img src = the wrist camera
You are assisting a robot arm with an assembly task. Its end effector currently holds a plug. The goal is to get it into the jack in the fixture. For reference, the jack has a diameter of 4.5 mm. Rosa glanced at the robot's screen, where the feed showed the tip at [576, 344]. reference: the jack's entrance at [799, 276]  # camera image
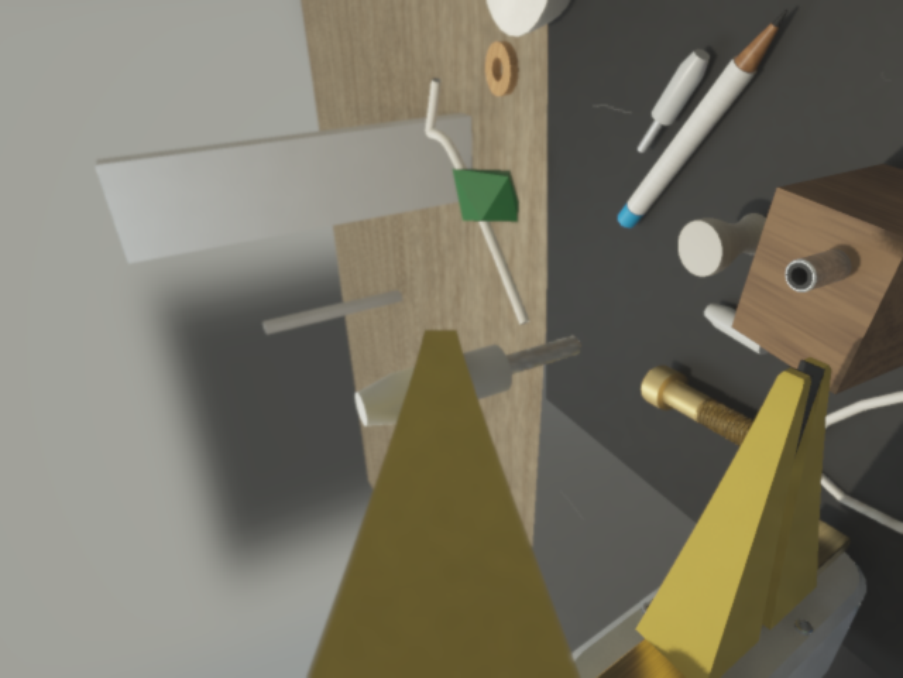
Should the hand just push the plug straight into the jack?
Yes. It's lined up and straight, so push it straight in.

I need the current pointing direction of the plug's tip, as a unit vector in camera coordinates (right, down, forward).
[0.90, -0.25, 0.35]

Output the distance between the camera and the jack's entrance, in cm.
16.8 cm

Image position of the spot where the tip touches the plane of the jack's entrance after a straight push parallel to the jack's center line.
[799, 276]

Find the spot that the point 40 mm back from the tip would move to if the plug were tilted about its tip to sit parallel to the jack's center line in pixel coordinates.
[394, 400]

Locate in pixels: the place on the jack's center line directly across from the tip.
[577, 344]

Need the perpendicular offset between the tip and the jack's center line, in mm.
0 mm
